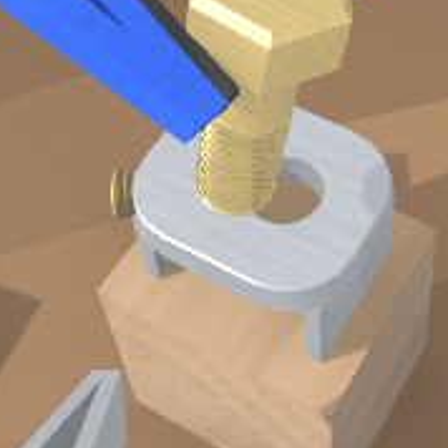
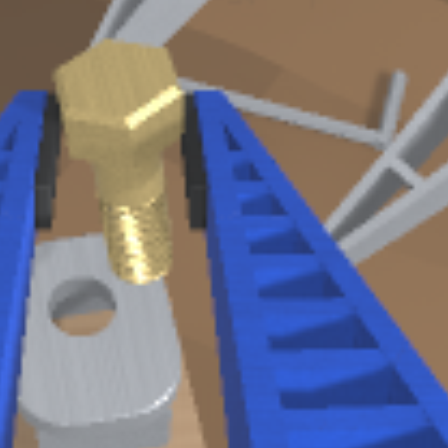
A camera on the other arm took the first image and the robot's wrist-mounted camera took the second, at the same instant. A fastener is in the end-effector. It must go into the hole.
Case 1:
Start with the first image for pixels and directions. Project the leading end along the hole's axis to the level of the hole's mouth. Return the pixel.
(243, 240)
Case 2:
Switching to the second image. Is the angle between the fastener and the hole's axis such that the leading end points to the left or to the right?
right
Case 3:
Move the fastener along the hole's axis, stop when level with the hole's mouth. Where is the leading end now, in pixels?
(139, 300)
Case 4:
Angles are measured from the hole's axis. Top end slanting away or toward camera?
away
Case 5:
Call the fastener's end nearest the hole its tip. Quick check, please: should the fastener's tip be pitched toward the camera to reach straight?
No
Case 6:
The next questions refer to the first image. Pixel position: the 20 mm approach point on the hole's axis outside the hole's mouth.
(277, 114)
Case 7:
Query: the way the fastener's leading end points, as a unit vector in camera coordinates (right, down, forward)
[-0.17, 0.65, 0.74]
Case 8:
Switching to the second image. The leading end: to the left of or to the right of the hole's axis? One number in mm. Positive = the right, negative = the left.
11.3
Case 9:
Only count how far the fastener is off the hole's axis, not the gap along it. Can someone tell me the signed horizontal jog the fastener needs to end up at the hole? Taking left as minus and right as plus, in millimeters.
-11.3 mm
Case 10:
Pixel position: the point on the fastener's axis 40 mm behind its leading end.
(119, 102)
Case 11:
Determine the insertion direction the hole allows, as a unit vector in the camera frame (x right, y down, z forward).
[0.00, 0.62, 0.78]
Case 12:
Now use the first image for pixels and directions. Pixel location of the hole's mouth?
(284, 189)
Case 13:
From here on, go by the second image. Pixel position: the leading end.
(141, 259)
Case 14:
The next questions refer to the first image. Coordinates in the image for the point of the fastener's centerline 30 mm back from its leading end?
(258, 55)
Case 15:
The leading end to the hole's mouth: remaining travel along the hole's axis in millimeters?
15.7 mm
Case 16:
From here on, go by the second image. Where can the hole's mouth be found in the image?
(81, 306)
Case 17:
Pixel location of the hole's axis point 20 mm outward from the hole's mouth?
(78, 254)
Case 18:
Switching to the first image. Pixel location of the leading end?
(234, 183)
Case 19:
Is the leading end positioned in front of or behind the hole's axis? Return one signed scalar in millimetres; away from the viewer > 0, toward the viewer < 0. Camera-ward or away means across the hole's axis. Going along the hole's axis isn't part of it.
-8.6
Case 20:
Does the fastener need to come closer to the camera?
No.
